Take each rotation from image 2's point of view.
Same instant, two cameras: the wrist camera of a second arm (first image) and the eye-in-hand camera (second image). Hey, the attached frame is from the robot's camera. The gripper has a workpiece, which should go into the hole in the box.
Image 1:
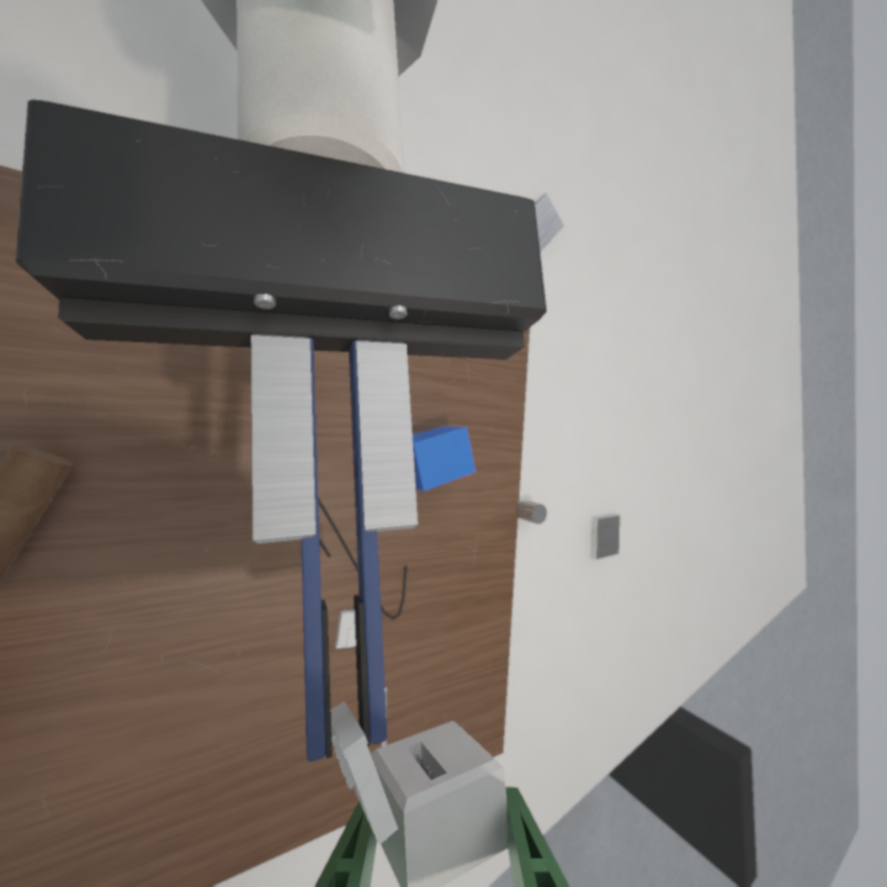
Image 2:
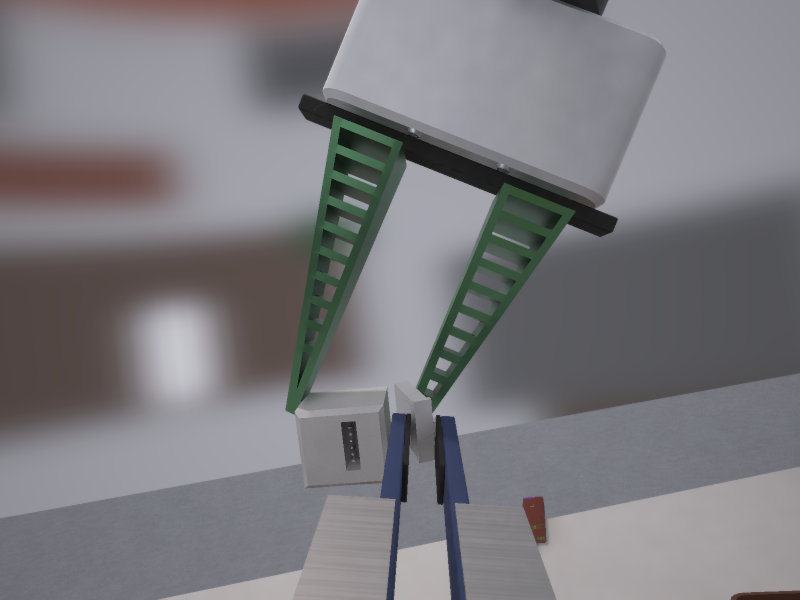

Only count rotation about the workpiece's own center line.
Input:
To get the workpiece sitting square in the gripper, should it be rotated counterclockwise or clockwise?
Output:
clockwise
